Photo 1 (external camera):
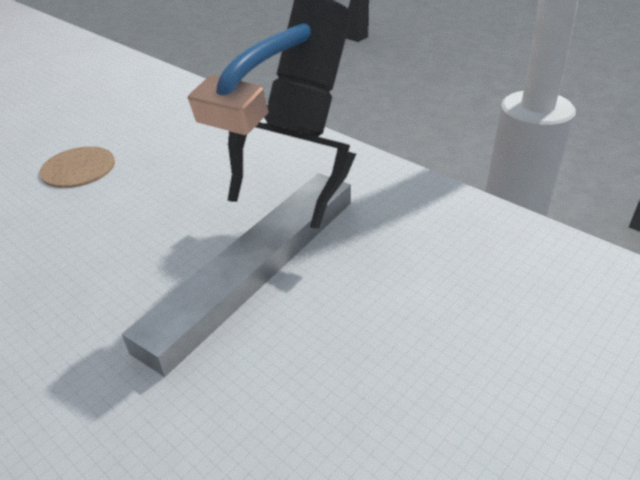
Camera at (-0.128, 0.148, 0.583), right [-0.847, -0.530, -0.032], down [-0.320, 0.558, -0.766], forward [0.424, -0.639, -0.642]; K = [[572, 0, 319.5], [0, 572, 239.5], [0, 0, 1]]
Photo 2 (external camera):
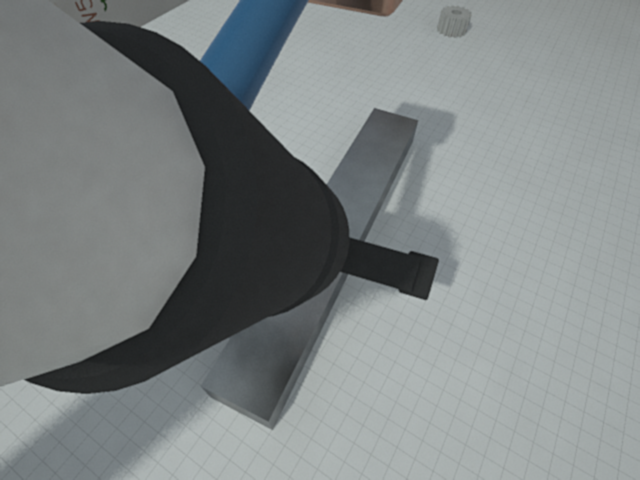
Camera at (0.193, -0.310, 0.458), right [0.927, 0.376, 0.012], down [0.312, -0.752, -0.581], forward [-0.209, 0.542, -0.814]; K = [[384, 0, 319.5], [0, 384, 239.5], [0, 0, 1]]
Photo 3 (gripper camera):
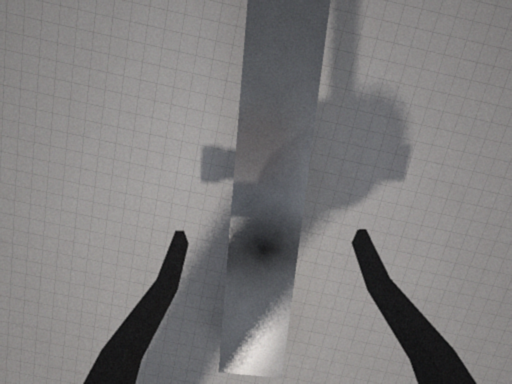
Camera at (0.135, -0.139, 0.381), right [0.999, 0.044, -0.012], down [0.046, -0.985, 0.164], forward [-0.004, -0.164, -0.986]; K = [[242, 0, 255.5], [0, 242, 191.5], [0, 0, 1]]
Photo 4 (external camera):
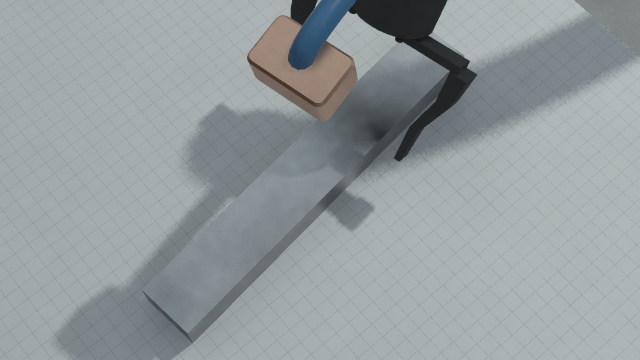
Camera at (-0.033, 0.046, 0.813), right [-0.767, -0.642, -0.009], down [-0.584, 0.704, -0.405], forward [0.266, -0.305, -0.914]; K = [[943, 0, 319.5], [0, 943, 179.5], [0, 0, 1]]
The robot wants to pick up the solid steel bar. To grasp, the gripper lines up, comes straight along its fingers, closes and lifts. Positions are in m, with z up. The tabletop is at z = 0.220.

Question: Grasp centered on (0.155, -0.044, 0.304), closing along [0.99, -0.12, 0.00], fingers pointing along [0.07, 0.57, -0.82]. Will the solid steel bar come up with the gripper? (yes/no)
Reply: no
